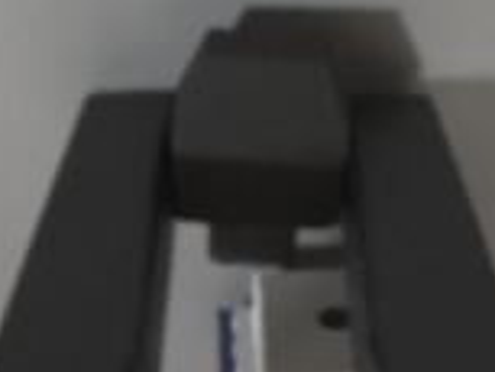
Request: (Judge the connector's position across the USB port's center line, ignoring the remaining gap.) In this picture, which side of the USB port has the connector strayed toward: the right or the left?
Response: It has strayed toward the left.
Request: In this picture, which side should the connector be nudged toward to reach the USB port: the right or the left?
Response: It should be nudged toward the right.
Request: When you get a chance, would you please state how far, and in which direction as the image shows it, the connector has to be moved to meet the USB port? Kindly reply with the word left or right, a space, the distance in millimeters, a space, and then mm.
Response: right 11.0 mm
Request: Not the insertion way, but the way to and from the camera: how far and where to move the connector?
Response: 2.5 mm closer to the camera
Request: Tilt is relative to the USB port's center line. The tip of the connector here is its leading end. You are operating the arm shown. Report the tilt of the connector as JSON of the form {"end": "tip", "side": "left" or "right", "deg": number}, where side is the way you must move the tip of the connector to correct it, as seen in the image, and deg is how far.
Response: {"end": "tip", "side": "right", "deg": 2.5}
